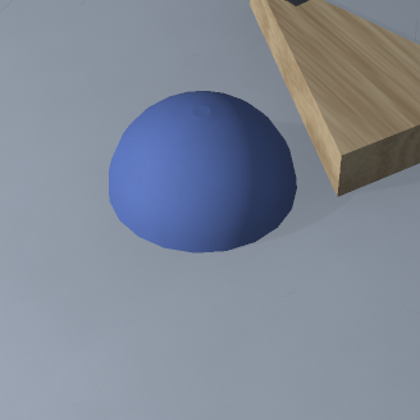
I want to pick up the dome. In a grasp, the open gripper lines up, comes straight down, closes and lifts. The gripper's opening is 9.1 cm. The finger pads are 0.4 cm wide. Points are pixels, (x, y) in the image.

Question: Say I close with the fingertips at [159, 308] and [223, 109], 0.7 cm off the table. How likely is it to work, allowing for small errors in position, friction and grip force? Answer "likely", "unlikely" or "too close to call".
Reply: likely
